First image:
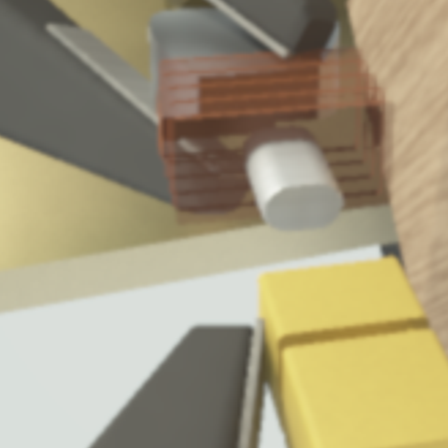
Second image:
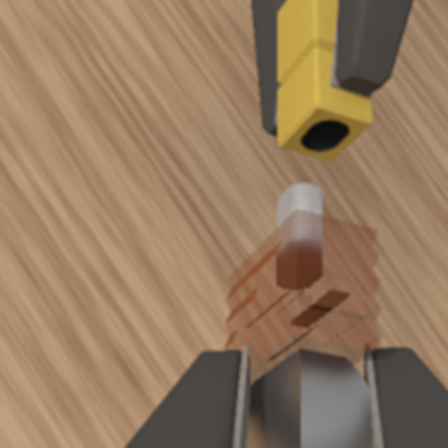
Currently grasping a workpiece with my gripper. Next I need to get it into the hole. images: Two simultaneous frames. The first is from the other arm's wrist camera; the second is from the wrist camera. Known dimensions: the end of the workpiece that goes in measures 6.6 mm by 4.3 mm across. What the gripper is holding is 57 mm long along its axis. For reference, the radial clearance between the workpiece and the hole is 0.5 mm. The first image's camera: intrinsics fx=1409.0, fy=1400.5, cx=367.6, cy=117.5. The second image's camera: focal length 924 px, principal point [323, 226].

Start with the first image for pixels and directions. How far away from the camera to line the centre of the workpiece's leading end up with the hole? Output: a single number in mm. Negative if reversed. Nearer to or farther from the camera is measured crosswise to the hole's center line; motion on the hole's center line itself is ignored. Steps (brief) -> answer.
The first image: tip at [303, 207], hole at [328, 310]
The second image: tip at [299, 196], hole at [324, 136]
Let g be the gap along the axis, d the offset away from the first image's camera, and s the offset to the right in the first image
s ≈ 1.2 mm
In the first image it looks 8.3 mm out along the axis: 0.55 g - 0.83 d + 0.01 s = 8.3
In the second image it looks 7.0 mm out along the axis: 0.83 g + 0.42 d + 0.37 s = 7.0
Solving: g = 9.7 mm, d = -3.6 mm
Answer: +3.6

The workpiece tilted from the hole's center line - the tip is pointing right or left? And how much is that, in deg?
0°

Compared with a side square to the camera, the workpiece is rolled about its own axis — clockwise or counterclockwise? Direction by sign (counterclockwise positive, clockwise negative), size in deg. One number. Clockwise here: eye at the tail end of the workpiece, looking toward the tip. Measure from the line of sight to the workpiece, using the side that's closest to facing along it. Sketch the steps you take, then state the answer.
Across its tip, its midline runs from [263, 211] to [343, 204]
Square to the camera, that would run from [265, 223] to [341, 192]
So it's rolled about 19° counterclockwise
Answer: +19

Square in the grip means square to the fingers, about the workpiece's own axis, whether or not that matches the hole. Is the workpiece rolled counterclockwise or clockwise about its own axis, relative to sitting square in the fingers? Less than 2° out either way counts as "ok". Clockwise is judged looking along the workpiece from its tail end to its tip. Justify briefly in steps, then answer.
Across its tip, its midline runs from [263, 211] to [343, 204]
Square in the fingers, that would run from [267, 194] to [338, 221]
So it's rolled about 28° clockwise
Answer: clockwise

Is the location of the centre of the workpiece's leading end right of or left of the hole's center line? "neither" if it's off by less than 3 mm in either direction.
neither

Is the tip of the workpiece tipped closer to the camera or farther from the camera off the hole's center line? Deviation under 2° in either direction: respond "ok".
ok
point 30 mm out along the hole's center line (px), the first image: [262, 144]
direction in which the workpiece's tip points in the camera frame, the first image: [0.23, 0.41, -0.88]
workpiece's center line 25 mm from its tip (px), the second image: [297, 399]
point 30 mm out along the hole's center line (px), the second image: [331, 362]
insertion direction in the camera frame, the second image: [-0.02, -0.88, 0.48]
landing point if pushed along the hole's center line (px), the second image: [298, 128]
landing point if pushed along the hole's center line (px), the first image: [328, 267]
